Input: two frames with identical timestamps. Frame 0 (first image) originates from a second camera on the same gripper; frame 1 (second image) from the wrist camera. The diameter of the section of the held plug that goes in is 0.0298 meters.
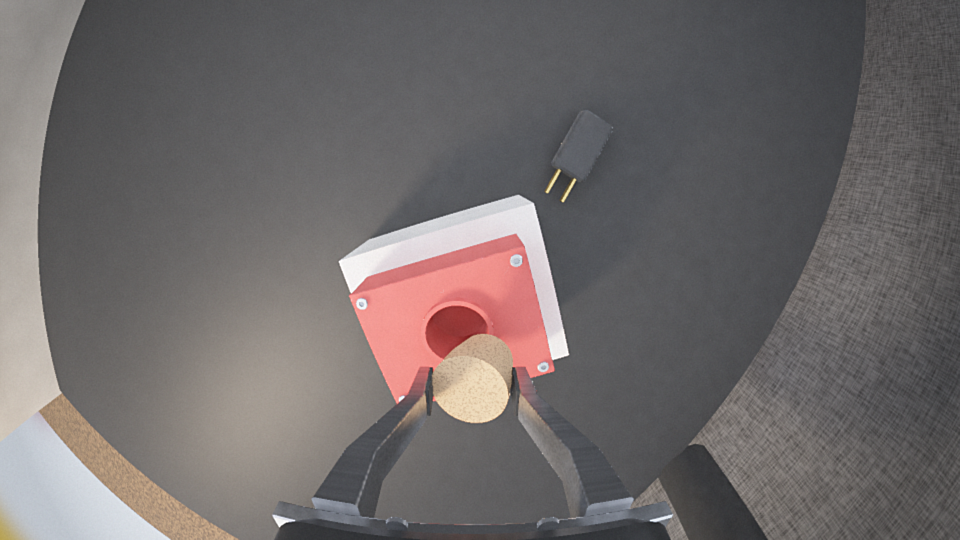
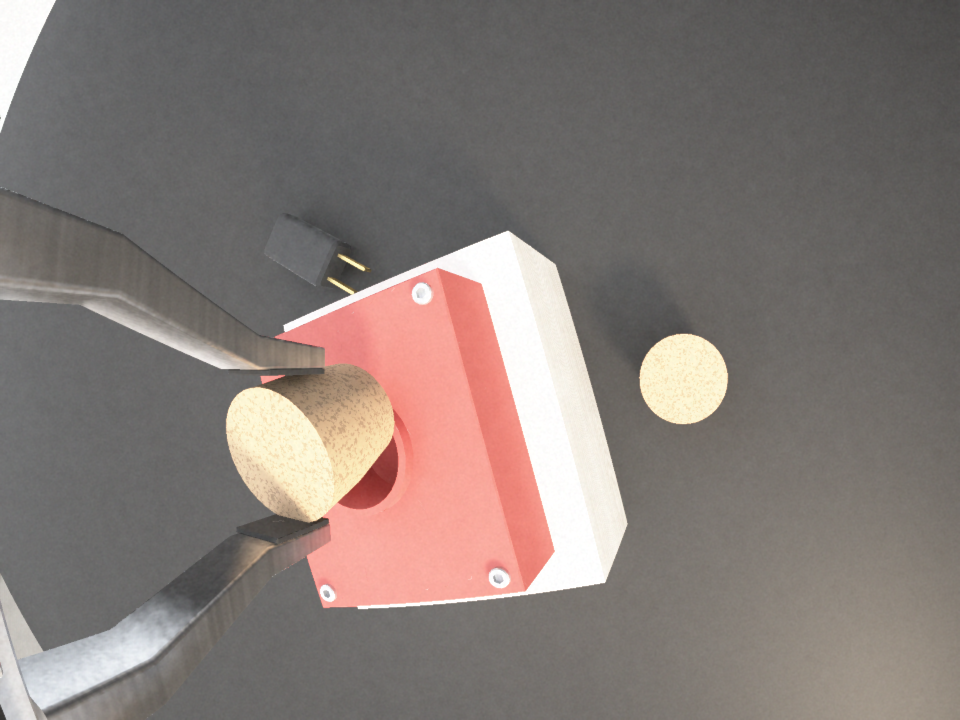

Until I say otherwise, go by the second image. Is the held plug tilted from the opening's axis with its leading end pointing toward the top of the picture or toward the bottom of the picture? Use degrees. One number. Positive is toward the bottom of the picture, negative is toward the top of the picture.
-15

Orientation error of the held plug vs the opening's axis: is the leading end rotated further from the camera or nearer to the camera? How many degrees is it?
nearer, 6 degrees

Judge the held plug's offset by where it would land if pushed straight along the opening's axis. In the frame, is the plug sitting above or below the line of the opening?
Above

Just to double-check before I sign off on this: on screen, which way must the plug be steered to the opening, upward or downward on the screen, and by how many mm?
Downward, 12 mm

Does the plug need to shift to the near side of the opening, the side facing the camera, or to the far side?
far

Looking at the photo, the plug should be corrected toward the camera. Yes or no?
No
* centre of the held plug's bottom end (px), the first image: [486, 358]
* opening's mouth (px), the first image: [457, 334]
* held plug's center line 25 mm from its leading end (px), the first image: [470, 386]
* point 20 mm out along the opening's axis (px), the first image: [455, 355]
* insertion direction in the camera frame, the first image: [0.00, -0.26, 0.97]
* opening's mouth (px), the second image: [351, 455]
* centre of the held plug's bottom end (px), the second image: [352, 411]
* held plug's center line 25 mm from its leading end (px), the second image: [286, 451]
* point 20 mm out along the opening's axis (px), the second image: [304, 468]
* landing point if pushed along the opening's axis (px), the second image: [372, 408]
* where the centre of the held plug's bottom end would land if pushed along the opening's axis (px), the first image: [485, 348]
